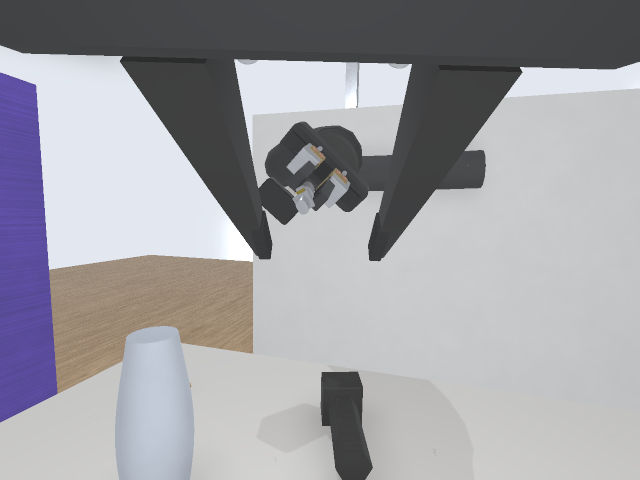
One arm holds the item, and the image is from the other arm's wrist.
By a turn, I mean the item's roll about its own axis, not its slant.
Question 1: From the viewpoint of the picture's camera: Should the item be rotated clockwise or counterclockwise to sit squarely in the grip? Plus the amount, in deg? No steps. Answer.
counterclockwise, 17.8°
